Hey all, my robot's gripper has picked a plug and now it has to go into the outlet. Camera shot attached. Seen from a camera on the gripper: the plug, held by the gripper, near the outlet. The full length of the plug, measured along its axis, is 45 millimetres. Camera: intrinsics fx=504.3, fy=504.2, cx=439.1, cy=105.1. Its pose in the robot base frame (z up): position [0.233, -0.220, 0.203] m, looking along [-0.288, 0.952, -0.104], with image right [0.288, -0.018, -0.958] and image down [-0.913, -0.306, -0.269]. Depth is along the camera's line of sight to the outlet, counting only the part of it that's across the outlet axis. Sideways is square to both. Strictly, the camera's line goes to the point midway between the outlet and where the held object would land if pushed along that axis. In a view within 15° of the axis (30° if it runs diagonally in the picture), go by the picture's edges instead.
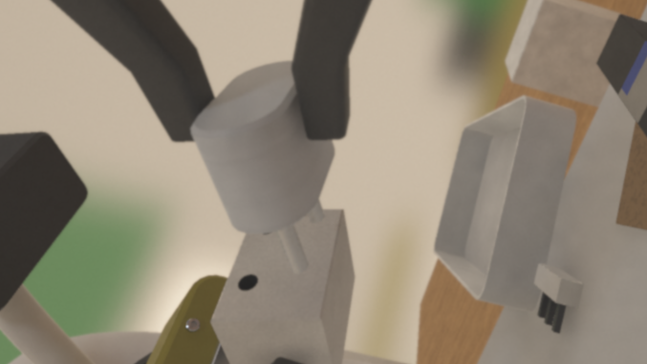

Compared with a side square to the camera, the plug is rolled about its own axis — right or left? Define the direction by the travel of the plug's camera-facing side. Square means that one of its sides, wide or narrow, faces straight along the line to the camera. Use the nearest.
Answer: left

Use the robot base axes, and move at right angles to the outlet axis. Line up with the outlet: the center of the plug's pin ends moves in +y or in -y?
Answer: +y

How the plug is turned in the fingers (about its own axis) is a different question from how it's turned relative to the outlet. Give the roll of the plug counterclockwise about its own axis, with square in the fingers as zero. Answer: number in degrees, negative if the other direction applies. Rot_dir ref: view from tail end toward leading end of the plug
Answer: -1

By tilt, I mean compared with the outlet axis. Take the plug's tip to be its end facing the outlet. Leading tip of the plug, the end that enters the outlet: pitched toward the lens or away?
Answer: Toward the lens

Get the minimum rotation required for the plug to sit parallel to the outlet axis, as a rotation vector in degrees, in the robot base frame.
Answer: [5, 9, -7]

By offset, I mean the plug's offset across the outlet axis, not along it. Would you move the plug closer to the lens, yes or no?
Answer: No

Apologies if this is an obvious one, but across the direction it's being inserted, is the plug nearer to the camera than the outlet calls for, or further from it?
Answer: nearer

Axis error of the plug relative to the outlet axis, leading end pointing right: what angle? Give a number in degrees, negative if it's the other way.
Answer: 5

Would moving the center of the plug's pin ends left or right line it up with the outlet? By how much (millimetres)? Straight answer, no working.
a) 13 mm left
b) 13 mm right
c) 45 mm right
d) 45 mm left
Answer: a

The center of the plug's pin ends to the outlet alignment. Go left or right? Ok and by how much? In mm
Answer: left, 13 mm

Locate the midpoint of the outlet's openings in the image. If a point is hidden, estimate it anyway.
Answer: [258, 253]

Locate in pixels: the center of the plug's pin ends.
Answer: [309, 242]

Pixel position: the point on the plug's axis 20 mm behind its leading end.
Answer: [287, 180]

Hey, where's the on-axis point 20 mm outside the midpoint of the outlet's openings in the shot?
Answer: [241, 202]

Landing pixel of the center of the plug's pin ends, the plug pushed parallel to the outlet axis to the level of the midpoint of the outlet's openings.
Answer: [315, 265]

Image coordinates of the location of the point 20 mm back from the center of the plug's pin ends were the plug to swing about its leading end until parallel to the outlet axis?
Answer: [296, 187]
